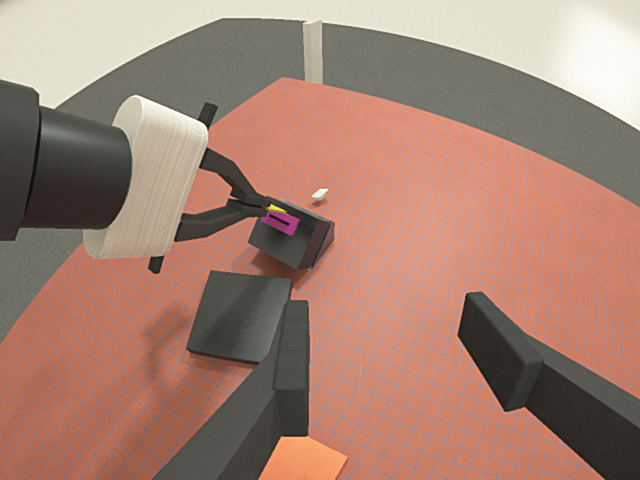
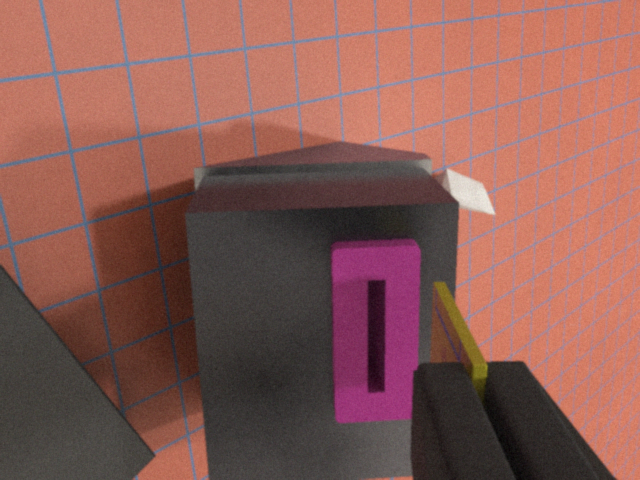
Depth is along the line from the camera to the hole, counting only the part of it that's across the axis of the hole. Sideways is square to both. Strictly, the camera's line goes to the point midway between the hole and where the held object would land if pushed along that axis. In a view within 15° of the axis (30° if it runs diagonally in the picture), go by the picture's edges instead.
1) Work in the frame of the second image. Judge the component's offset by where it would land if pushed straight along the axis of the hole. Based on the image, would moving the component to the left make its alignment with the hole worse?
No
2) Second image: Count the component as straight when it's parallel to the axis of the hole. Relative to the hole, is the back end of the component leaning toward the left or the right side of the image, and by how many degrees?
Toward the left side, 3 degrees
